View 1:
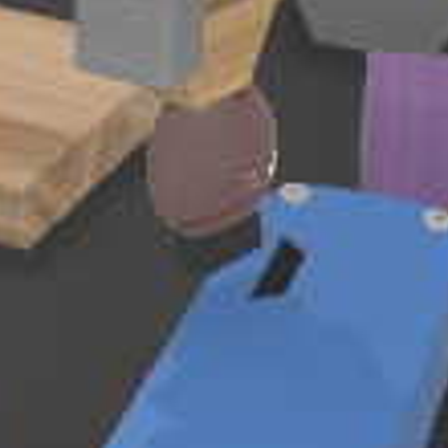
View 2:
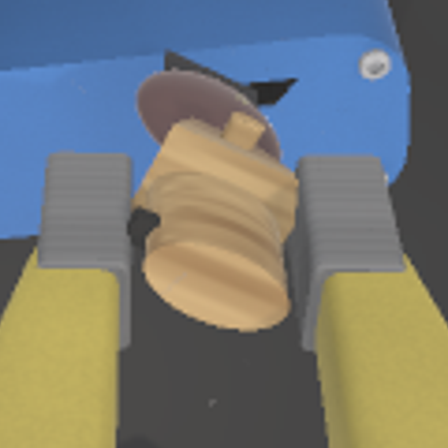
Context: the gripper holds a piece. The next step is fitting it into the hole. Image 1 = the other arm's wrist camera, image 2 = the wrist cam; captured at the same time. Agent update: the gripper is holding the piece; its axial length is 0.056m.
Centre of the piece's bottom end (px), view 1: [229, 258]
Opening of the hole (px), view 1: [280, 270]
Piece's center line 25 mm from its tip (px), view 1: [203, 98]
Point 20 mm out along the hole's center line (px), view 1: [288, 148]
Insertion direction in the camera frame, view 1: [-0.05, 0.86, 0.50]
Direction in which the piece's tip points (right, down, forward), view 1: [0.13, 0.88, 0.45]
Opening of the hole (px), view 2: [238, 96]
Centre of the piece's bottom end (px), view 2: [207, 77]
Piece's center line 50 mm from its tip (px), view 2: [216, 258]
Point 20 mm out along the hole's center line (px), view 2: [246, 179]
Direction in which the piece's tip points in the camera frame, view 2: [0.02, -0.54, 0.84]
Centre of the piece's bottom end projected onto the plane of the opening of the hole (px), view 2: [206, 64]
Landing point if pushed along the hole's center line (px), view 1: [228, 277]
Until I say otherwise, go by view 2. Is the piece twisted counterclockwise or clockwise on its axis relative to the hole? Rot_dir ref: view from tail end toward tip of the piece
Clockwise
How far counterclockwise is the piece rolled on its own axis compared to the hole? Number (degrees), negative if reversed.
-33.0
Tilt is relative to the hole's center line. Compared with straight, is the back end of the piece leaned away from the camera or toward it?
Toward the camera
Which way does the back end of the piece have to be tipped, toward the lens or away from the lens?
Away from the lens
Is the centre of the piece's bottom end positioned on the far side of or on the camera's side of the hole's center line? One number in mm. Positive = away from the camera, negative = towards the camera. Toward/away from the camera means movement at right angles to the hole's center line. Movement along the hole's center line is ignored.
-6.4
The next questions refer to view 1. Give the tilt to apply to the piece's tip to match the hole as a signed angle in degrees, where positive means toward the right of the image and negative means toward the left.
-10.5°
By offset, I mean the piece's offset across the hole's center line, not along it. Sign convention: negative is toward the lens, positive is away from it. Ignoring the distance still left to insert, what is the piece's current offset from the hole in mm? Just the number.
-2.5
